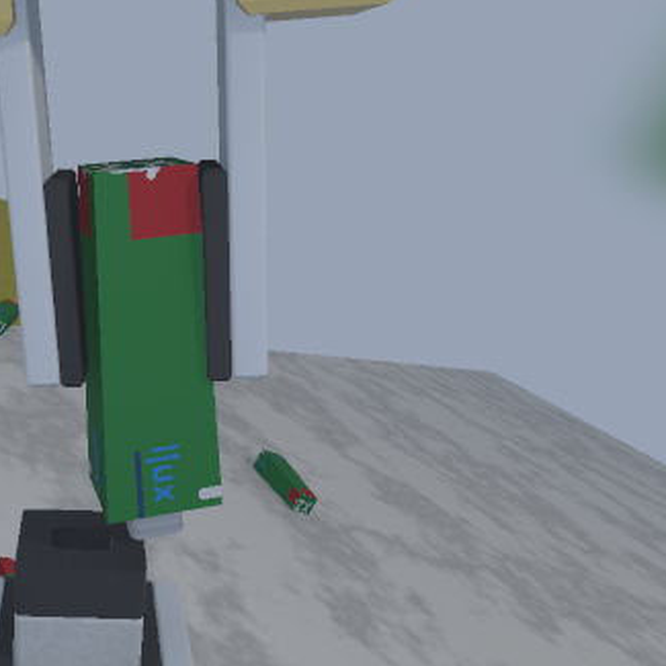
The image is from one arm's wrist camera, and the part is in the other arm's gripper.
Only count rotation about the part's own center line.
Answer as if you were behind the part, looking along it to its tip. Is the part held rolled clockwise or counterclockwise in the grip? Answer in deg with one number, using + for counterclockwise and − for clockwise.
15
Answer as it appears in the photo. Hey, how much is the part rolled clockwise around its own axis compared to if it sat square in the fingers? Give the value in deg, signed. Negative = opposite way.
-15
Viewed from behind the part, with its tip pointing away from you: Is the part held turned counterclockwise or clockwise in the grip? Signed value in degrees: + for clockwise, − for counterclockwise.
-15
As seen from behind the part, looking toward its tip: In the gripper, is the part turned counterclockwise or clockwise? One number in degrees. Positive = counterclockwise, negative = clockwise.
15
